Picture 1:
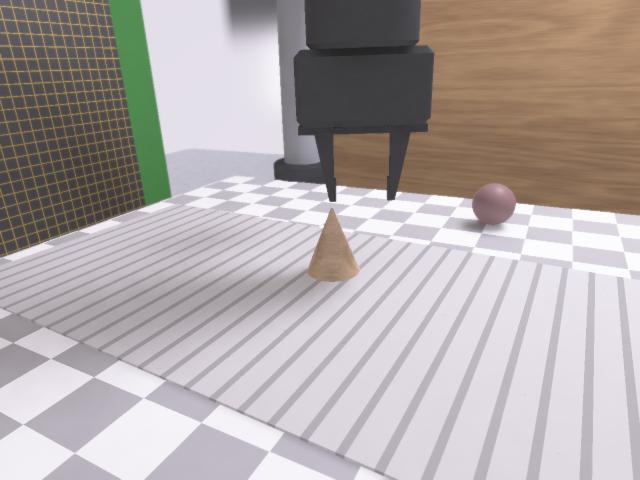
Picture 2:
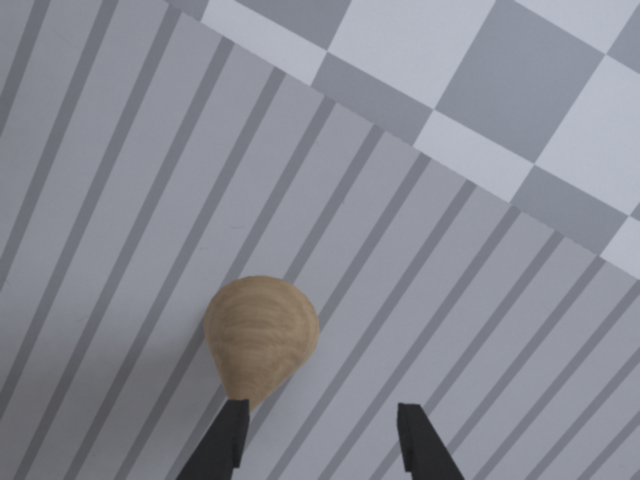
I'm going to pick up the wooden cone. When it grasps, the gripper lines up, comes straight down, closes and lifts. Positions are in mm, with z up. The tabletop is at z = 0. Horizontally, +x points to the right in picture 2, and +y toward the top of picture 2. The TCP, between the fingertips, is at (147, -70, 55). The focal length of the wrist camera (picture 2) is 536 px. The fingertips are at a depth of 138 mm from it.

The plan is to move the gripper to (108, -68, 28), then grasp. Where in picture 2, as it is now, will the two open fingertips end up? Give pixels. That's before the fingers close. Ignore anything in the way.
(132, 351) and (256, 354)

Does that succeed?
No.

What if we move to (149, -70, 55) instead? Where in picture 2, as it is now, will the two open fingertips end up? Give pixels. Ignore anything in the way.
(254, 409) and (401, 413)

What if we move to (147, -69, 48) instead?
(253, 392) and (394, 395)

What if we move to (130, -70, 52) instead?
(183, 403) and (327, 406)

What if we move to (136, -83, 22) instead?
(229, 381) and (346, 384)
